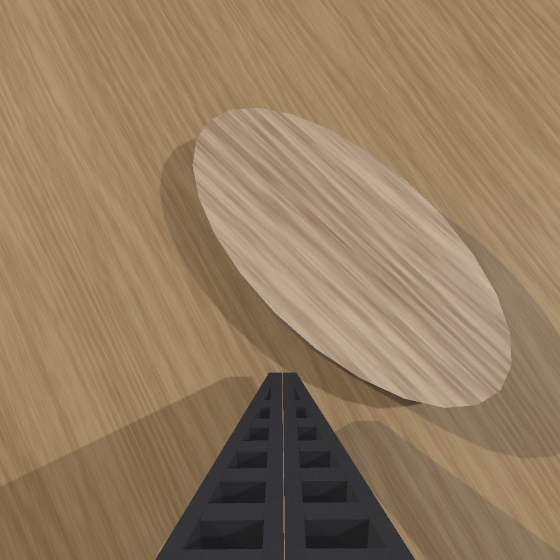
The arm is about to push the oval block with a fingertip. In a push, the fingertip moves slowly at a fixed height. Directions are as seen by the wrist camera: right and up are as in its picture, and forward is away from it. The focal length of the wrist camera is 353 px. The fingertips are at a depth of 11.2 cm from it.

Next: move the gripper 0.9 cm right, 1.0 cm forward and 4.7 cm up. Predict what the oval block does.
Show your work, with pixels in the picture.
The push goes from (282, 388) to (309, 243).
In the picture, it goes mostly up.
The center of mass is at (338, 251). Projected to the push's height, it's at (340, 247).
The push's line passes left of the center of mass.
Pushing up, left of the center of mass, turns it clockwise.
Answer: It slides, and turns clockwise by about 15° (seen from above).

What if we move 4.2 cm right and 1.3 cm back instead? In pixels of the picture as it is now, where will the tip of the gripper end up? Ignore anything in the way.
(431, 403)
